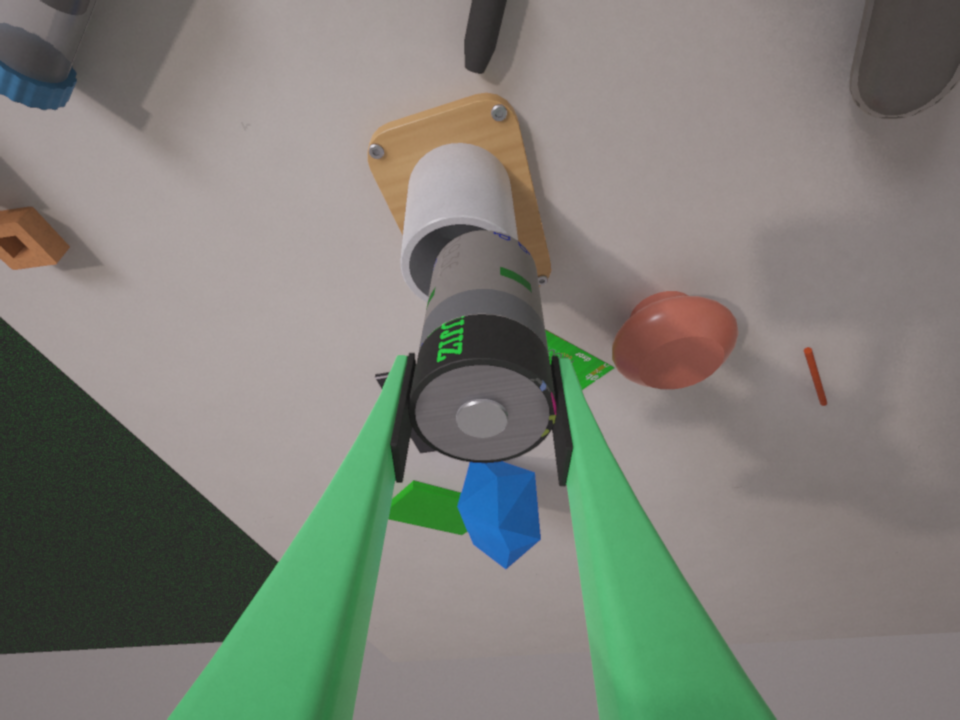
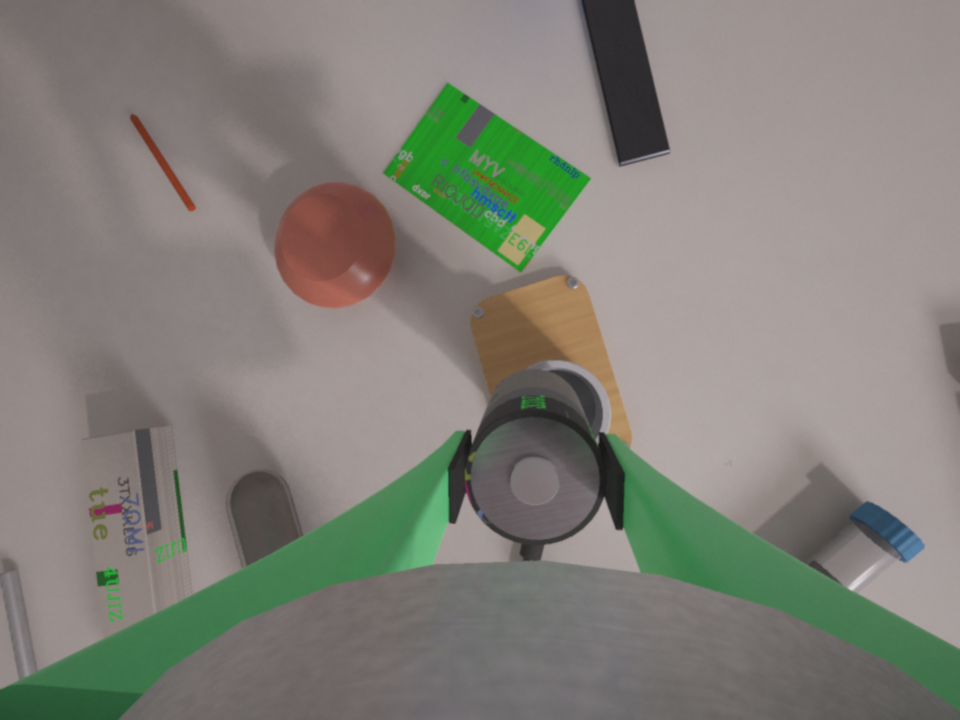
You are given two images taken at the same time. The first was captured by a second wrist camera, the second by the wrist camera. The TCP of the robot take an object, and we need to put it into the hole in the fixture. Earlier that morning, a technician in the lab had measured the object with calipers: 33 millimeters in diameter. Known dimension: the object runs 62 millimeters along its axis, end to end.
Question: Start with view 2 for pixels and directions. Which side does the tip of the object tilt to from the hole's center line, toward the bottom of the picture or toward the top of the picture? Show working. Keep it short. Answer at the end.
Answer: Tip at (533, 414)
50 mm back along its center line: (534, 463)
If it were straight, that would be at (523, 427)
The difference has a component of 35.9 px toward the bottom of the picture
At about 3.97 px/mm, that's 35.9 / 3.97 = 9.0 mm
Its rear end leans asin(9.0 / 50) = 10° that way, so its tip points toward the top of the picture
So: up
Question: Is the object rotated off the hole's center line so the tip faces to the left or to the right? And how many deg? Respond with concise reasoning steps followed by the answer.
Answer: Tip at (533, 414)
50 mm back along its center line: (534, 463)
If it were straight, that would be at (523, 427)
The difference has a component of 10.1 px to the right
At about 3.96 px/mm, that's 10.1 / 3.96 = 2.6 mm
Its rear end leans asin(2.6 / 50) = 3° that way, so its tip points to the left
So: 3° left
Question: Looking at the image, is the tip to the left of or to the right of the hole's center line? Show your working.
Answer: Tip at (533, 414), hole at (555, 413)
Gap along the axis ≈ 5.7 mm
Pushed straight in, it lands at (534, 413)
Its miss has a component of 21.0 px to the left
Scale that way ≈ 2.79 px/mm
Offset = 21.0 / 2.79 = 7.5 mm
So: left
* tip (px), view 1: (484, 278)
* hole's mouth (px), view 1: (460, 268)
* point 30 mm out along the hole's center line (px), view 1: (461, 335)
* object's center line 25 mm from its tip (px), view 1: (484, 323)
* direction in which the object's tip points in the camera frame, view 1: [0.02, -0.63, 0.77]
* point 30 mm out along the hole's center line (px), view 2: (554, 419)
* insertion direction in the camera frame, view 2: [0.16, 0.04, 0.99]
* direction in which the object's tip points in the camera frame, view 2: [0.11, -0.14, 0.98]
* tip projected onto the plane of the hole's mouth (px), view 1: (484, 267)
